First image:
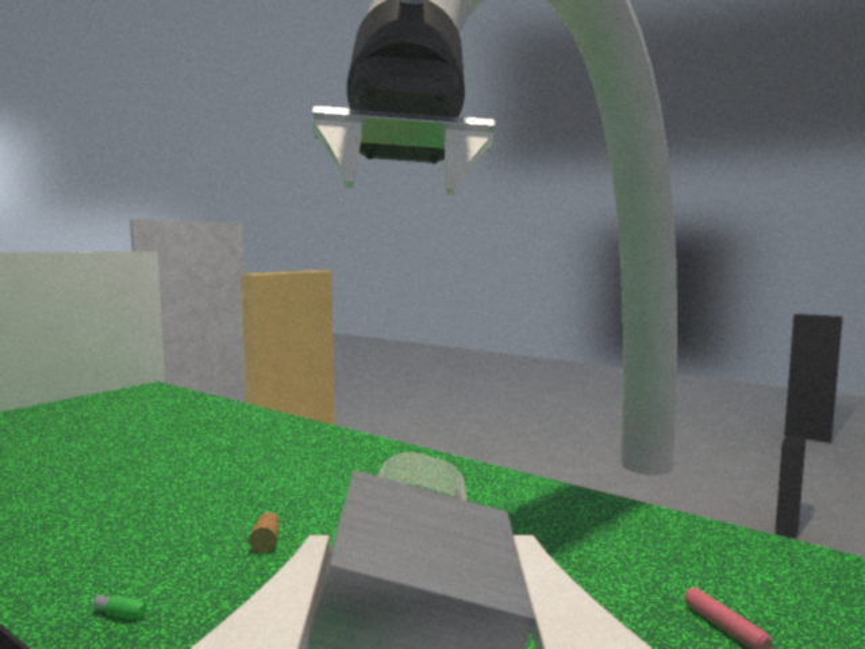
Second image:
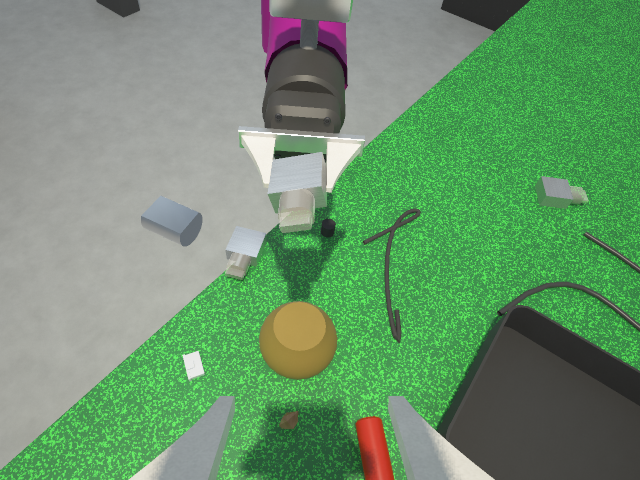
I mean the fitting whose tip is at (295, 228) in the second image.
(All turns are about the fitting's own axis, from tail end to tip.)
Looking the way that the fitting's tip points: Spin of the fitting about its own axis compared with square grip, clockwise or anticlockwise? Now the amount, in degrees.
clockwise, 16.6°

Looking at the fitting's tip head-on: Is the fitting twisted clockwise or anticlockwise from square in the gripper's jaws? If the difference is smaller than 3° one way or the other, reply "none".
anticlockwise
